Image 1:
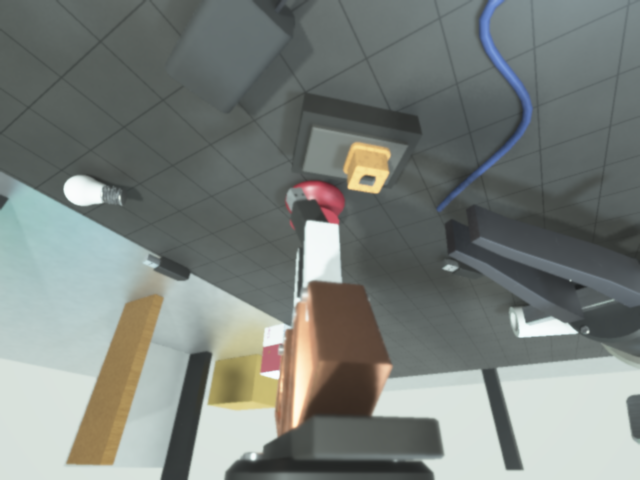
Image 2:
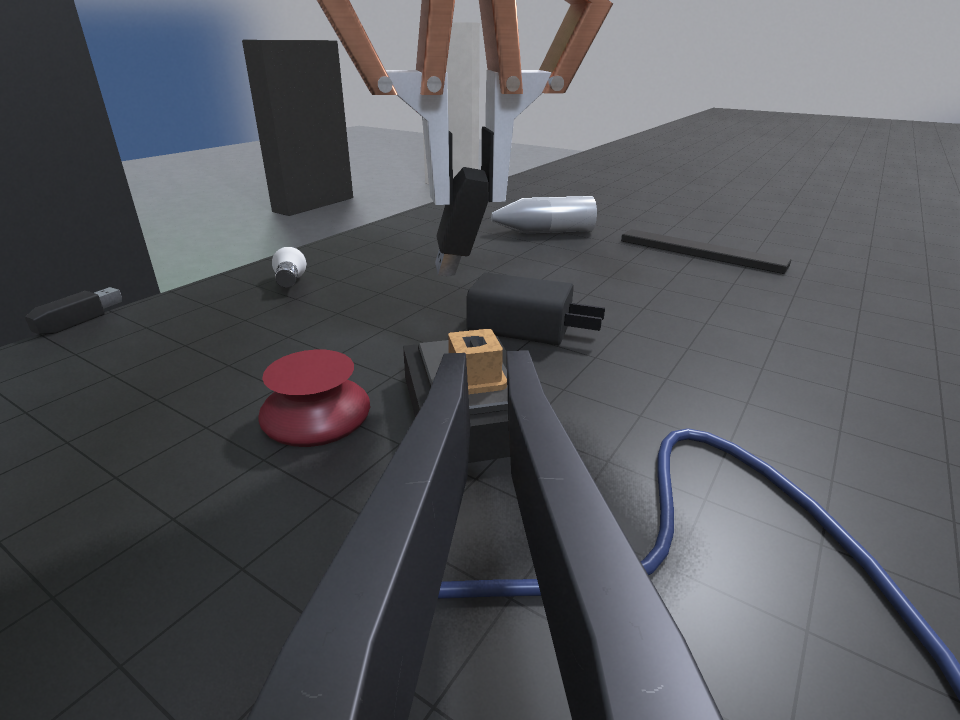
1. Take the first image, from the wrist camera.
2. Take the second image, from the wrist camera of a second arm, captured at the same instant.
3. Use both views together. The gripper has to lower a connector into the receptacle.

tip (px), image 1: x=294, y=193
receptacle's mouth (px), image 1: x=367, y=180
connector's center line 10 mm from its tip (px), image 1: x=301, y=206
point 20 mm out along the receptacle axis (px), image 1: x=370, y=210
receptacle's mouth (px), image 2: x=474, y=341
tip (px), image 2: x=445, y=270
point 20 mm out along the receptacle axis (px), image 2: x=475, y=289
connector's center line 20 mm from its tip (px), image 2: x=458, y=229
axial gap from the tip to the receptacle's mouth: 14 mm
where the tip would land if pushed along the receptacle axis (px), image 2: x=445, y=301
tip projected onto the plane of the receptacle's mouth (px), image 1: x=296, y=173

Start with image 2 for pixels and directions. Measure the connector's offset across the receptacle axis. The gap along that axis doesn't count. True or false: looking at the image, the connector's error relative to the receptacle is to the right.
False

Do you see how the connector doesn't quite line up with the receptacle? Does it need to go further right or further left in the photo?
It needs to go further right.

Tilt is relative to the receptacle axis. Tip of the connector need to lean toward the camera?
Yes

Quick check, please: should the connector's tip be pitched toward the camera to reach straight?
Yes

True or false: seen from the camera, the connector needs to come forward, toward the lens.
True

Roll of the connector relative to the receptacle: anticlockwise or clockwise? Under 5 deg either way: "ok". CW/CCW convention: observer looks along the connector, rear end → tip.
ok

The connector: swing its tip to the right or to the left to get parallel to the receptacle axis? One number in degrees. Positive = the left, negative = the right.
-15

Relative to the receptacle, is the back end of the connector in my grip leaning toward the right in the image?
Yes

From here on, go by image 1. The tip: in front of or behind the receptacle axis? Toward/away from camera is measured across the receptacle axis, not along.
in front

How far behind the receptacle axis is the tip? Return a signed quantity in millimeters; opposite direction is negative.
-6
